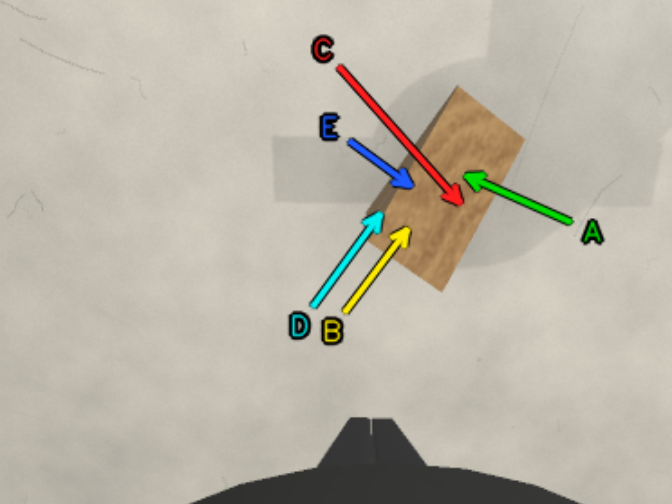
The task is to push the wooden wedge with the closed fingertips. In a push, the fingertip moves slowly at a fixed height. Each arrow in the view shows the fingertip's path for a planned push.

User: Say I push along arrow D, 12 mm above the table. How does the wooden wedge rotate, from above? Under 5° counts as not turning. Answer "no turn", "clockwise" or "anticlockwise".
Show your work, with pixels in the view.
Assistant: The push goes from (313, 305) to (379, 215).
In the view, it goes mostly up.
The center of mass is at (433, 201).
The push's line passes left of the center of mass.
Pushing up, left of the center of mass, turns it clockwise.
Answer: clockwise
